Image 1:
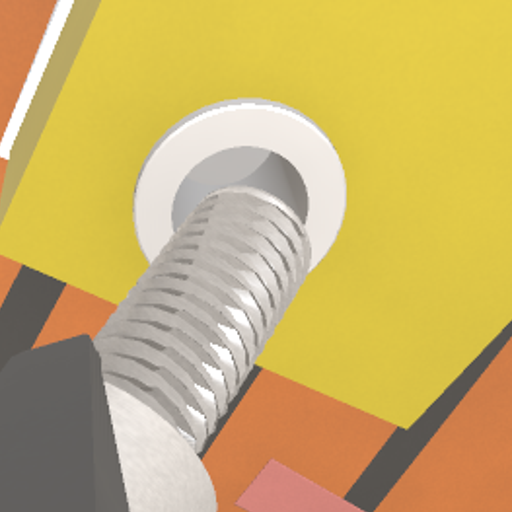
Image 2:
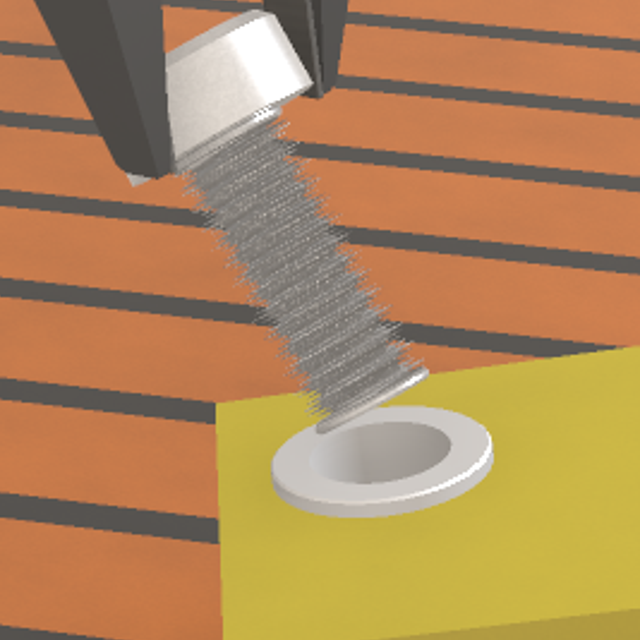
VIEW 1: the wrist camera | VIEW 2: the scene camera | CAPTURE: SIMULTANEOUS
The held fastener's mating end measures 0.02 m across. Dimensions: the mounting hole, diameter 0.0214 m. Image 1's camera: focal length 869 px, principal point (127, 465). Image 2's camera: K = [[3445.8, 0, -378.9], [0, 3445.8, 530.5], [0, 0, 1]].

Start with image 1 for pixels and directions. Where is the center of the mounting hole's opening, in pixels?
(239, 213)
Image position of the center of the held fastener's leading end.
(251, 241)
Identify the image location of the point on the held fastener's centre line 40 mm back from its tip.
(127, 423)
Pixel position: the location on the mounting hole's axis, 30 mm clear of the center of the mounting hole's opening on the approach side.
(264, 319)
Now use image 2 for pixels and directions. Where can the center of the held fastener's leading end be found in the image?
(374, 405)
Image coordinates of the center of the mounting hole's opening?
(379, 452)
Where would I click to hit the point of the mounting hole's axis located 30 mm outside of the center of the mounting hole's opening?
(356, 272)
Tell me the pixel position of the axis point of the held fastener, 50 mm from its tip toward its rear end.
(213, 119)
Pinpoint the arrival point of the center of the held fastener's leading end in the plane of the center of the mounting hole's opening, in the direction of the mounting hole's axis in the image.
(380, 454)
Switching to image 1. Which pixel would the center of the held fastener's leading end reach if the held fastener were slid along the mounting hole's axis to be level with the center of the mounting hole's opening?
(244, 215)
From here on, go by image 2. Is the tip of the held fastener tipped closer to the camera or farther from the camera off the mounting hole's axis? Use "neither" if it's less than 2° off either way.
Closer
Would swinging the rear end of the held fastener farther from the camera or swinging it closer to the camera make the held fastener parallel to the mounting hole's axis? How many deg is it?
Closer, 22°
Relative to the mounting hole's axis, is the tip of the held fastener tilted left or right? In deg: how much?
Right, 21°
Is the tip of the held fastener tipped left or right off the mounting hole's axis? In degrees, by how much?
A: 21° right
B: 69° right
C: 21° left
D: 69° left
A
